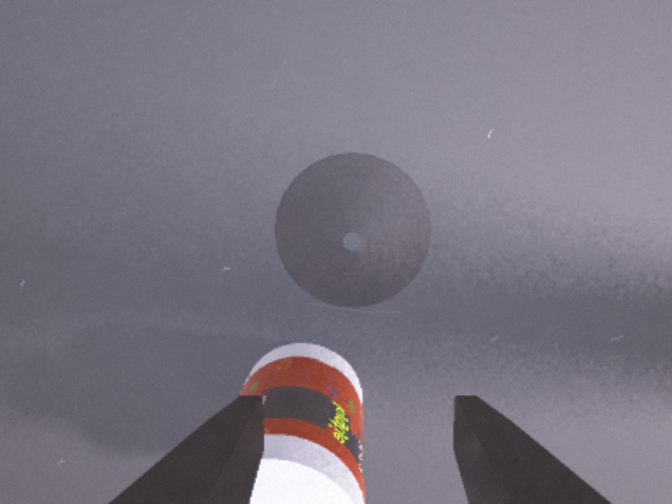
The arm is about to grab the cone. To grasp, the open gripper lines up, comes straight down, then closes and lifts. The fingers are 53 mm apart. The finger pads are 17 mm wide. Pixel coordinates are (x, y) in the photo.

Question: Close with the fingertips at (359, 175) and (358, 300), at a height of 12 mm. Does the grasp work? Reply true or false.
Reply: false
